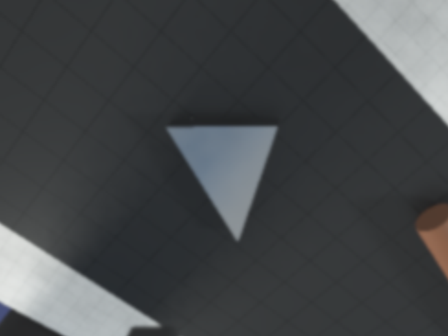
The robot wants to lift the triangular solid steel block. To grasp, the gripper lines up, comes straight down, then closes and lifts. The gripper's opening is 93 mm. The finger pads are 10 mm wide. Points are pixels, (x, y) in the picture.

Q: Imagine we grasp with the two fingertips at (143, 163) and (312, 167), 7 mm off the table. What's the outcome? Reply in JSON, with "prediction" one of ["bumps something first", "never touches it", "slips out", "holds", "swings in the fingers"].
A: {"prediction": "holds"}
